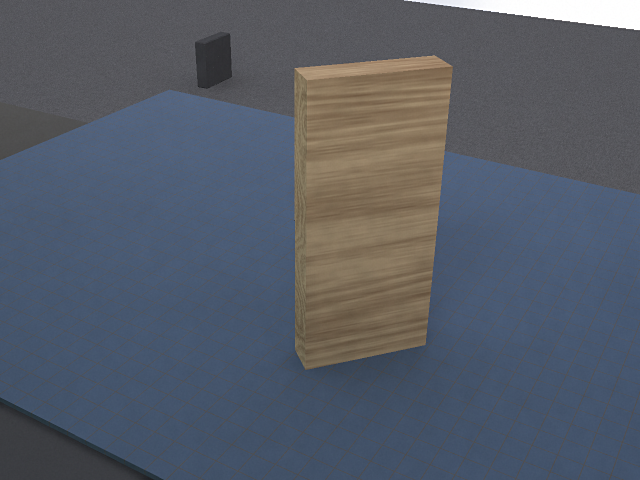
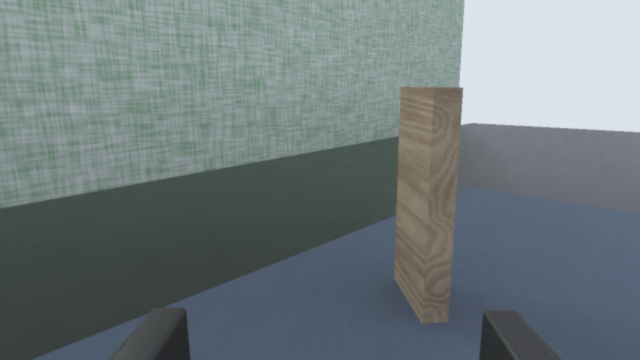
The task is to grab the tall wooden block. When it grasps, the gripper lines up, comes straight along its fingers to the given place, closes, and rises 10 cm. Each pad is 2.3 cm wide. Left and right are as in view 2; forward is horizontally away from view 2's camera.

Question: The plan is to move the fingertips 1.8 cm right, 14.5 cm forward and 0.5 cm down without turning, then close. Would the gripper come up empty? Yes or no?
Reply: Yes

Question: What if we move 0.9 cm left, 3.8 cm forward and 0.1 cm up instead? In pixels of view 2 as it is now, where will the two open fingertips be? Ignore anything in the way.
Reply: [198, 281] and [410, 282]

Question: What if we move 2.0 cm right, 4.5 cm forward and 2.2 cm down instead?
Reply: [286, 331] and [482, 333]

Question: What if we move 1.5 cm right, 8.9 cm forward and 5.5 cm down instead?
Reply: [284, 342] and [432, 343]

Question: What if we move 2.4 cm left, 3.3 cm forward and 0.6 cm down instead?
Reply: [148, 307] and [364, 309]

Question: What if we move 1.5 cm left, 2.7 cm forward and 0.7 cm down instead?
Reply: [168, 321] and [394, 323]

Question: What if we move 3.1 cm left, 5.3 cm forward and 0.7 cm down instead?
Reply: [151, 283] and [340, 284]

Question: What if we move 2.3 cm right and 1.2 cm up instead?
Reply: [283, 308] and [581, 311]
